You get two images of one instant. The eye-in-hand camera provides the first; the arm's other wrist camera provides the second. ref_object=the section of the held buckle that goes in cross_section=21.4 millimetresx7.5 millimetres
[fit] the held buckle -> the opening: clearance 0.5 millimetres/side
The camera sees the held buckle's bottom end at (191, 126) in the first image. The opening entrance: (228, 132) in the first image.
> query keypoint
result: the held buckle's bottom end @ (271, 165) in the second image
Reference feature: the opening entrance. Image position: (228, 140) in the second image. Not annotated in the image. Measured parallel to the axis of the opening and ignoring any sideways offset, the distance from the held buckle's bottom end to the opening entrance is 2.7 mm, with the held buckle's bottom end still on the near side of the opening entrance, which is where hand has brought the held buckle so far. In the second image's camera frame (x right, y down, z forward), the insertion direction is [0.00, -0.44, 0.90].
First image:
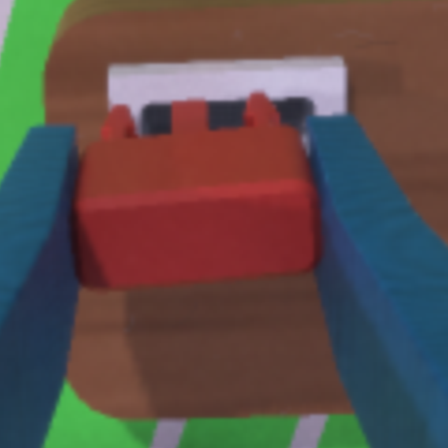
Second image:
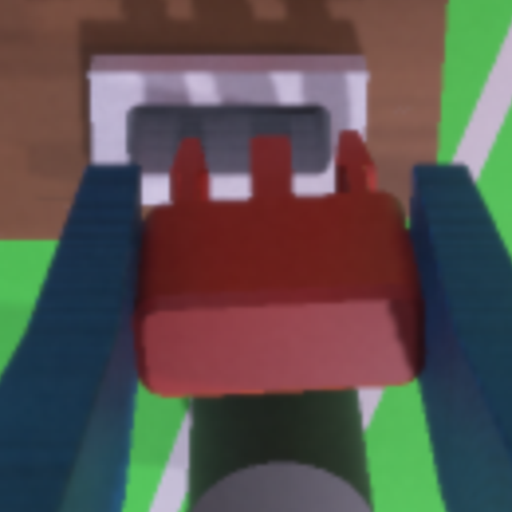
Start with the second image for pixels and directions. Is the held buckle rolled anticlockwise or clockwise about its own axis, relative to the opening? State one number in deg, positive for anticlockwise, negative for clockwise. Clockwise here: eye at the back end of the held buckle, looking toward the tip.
3

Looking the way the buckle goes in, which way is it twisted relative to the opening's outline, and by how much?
Counterclockwise, 3°

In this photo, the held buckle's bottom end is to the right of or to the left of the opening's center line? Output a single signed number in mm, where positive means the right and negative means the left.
5

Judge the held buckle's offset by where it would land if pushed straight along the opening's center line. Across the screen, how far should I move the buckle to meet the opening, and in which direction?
5 mm to the left

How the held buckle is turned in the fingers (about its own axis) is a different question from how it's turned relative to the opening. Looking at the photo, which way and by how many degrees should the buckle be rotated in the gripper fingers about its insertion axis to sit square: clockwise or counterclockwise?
clockwise, 3°

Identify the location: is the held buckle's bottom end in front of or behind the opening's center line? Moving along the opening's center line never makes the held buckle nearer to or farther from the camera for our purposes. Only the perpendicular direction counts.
Behind

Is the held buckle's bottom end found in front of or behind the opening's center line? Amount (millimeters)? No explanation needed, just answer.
Behind, 2 mm
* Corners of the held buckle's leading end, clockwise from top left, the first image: (112, 105), (265, 91), (270, 147), (118, 161)
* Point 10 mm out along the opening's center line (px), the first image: (231, 157)
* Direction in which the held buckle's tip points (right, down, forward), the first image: [0.02, -0.30, 0.95]
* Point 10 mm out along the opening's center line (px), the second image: (228, 180)
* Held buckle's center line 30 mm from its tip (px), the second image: (278, 306)
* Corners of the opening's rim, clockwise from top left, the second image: (125, 104), (331, 104), (329, 175), (127, 175)
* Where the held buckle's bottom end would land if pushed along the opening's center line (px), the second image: (270, 155)
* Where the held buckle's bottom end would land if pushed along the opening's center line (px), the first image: (191, 120)
